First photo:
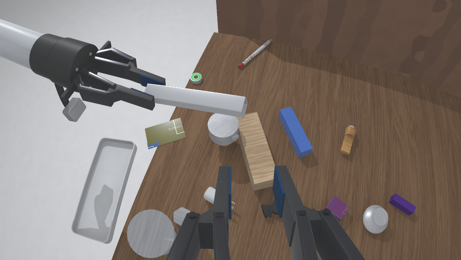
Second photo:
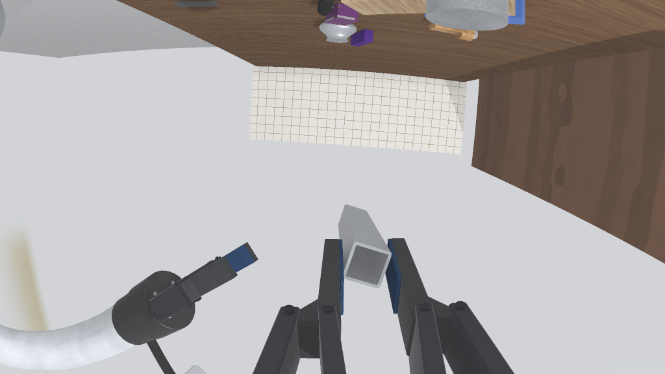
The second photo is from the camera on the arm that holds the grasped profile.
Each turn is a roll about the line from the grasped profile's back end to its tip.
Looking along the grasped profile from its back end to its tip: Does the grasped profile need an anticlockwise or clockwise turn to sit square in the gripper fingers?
Anticlockwise
